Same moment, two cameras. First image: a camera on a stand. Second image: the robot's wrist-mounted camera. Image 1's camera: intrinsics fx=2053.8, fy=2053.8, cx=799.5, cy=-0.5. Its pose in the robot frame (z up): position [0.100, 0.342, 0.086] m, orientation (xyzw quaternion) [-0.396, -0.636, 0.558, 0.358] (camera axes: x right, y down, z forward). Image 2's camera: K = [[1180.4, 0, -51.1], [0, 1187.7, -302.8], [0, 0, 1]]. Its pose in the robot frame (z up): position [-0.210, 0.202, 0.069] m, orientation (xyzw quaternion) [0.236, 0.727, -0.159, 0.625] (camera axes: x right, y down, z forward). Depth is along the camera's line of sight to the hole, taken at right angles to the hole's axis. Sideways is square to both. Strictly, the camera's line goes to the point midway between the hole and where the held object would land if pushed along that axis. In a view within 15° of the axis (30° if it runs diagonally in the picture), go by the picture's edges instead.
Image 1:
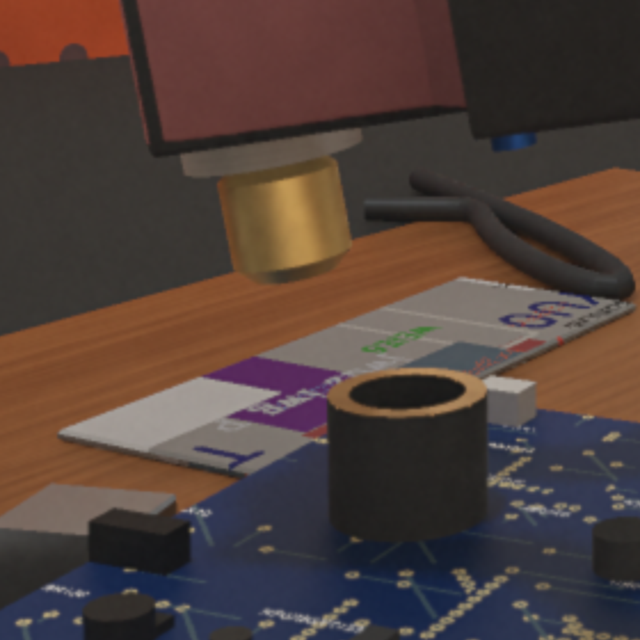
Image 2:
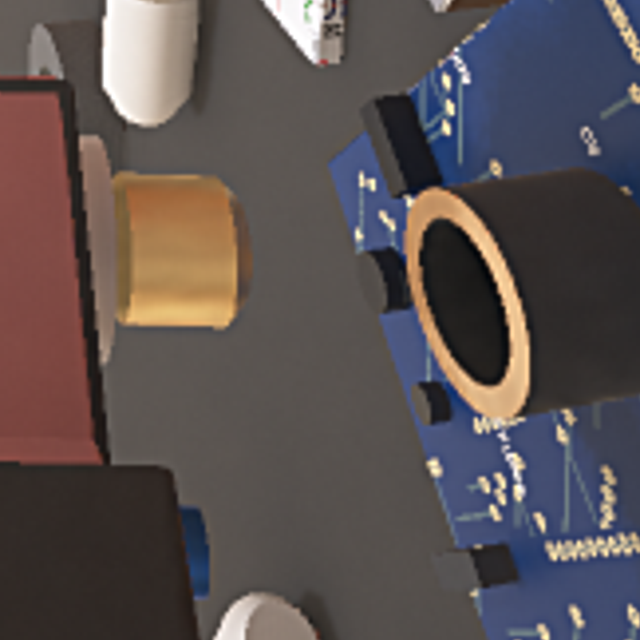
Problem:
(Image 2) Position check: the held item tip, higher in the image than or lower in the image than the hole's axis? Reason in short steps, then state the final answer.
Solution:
Tip at [238, 250], hole at [462, 300]
Gap along the axis ≈ 16.0 mm
Pushed straight in, it lands at [385, 228]
Its miss has a component of 83.6 px up in the image
Scale that way ≈ 11.89 px/mm
Offset = 83.6 / 11.89 = 7.0 mm
So: Higher
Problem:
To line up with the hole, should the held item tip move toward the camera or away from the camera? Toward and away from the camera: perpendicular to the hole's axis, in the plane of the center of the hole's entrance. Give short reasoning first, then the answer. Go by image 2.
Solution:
Image 2: tip at [238, 250], hole at [462, 300]
Image 1: tip at [296, 273], hole at [407, 391]
Let g be the gap along the axis, d the offset away from image 2's camera, and s the offset downward in image 2
s ≈ -7.0 mm
In image 2 it looks 19.2 mm out along the axis: 0.88 g + 0.47 d + 0.01 s = 19.2
In image 1 it looks 14.0 mm out along the axis: 0.95 g - 0.23 d - 0.2 s = 14.0
Solving: g = 16.0 mm, d = 11.1 mm
So: Toward
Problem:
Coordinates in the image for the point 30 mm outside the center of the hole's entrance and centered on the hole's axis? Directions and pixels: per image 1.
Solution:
[405, 145]
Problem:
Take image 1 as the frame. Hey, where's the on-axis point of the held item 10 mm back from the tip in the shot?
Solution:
[280, 189]
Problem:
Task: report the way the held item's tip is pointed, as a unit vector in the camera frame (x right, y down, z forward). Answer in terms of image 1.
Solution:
[0.16, 0.98, 0.10]
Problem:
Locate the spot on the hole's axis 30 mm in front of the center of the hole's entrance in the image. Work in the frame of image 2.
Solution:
[148, 352]
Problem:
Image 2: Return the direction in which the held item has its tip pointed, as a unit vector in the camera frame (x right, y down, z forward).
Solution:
[1.00, 0.04, 0.03]
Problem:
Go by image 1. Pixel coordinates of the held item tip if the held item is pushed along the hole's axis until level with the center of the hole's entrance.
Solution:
[298, 406]
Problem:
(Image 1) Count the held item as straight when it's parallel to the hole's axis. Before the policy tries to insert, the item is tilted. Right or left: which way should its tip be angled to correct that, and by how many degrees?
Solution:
Left, 9 degrees
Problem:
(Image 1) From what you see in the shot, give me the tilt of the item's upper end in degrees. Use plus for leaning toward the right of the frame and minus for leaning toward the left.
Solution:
-9°
